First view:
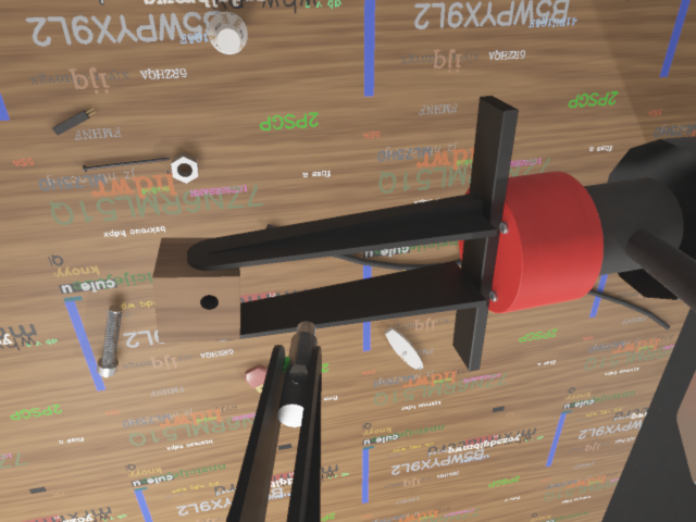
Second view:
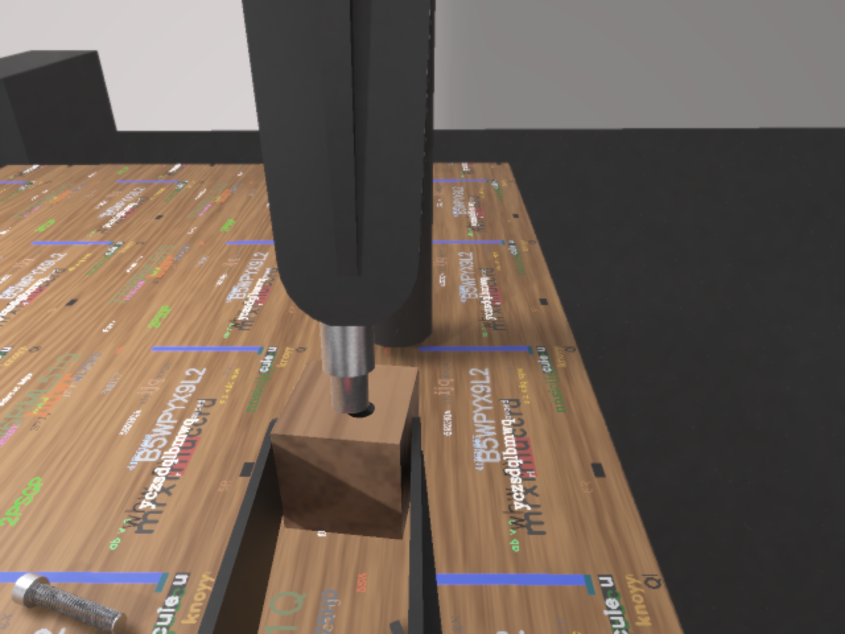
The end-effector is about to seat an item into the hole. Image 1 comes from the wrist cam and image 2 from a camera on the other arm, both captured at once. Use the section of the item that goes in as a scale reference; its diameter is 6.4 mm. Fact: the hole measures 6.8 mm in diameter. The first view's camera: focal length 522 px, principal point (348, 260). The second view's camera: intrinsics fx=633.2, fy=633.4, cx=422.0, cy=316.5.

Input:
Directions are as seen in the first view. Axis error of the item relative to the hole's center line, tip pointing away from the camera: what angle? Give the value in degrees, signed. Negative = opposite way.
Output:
-1.0

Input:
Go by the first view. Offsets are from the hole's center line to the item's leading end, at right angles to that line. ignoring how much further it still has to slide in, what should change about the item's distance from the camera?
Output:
make it farther

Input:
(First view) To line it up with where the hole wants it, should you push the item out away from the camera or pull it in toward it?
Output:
Push out

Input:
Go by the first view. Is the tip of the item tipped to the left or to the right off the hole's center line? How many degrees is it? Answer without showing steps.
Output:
Right, 12.8 deg

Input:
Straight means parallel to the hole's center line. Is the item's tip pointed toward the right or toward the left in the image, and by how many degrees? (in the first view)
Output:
Toward the right, 12.8°

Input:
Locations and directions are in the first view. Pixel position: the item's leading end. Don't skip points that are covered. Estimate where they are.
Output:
(306, 328)

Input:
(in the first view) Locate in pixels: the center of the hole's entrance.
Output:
(209, 302)

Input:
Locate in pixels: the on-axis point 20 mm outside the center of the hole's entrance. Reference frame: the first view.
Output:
(207, 336)

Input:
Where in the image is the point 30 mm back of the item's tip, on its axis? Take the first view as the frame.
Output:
(296, 394)

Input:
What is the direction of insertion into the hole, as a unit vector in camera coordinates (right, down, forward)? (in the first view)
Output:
[-0.19, -0.51, 0.84]

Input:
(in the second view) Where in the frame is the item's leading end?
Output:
(350, 406)

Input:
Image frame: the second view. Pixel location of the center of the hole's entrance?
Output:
(360, 408)

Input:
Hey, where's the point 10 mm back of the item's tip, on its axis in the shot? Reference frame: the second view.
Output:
(348, 350)

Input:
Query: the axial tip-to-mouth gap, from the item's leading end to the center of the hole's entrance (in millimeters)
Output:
26 mm

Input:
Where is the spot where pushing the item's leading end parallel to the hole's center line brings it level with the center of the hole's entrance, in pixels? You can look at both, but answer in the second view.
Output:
(358, 516)

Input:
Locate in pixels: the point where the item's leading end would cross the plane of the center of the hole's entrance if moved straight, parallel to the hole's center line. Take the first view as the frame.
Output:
(298, 285)
